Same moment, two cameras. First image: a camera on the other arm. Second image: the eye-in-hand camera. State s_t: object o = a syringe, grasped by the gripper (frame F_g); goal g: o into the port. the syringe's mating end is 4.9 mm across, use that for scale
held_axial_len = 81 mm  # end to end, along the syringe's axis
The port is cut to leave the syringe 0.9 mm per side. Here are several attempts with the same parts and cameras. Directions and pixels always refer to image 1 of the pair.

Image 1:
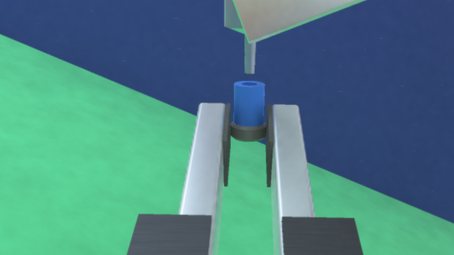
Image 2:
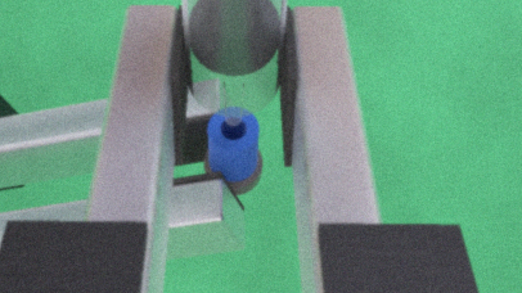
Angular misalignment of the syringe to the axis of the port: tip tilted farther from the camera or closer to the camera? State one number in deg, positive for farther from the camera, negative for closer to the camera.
0
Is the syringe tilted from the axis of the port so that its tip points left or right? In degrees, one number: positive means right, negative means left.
0
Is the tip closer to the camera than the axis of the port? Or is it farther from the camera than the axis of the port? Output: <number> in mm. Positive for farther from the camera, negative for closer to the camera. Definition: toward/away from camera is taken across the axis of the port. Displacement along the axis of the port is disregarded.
0.0
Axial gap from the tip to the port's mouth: 4.8 mm

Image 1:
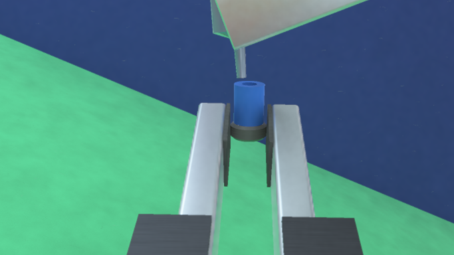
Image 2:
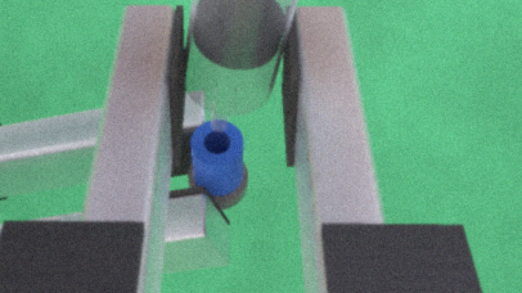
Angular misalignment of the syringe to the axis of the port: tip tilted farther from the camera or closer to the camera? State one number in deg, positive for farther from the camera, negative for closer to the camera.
-8
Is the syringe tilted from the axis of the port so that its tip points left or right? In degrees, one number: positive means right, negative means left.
5
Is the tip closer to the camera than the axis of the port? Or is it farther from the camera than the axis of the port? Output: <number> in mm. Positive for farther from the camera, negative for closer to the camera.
0.4
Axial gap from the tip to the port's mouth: 2.5 mm

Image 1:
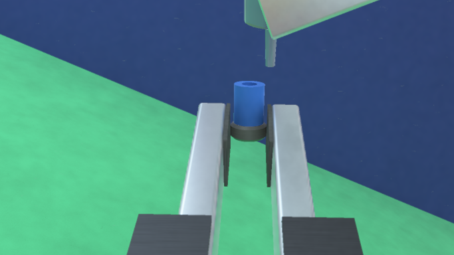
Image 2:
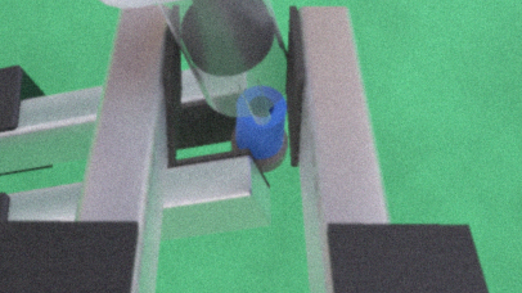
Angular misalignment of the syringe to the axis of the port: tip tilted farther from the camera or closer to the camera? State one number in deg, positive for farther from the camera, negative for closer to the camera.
14
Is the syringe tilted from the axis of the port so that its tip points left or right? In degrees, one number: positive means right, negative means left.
1
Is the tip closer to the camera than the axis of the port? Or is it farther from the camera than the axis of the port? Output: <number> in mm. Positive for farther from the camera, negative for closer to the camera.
-0.1
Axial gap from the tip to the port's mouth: 8.2 mm

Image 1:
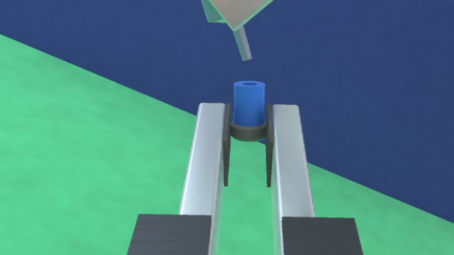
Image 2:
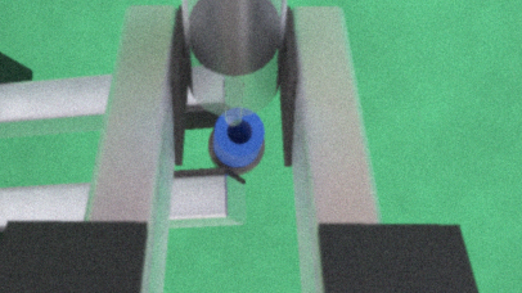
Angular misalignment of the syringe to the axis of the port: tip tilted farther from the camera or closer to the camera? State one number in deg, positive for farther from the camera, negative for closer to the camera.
2
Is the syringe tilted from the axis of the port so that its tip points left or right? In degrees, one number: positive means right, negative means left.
18
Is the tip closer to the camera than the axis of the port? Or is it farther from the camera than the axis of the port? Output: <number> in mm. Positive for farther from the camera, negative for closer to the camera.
-2.0
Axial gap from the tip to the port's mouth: 10.7 mm
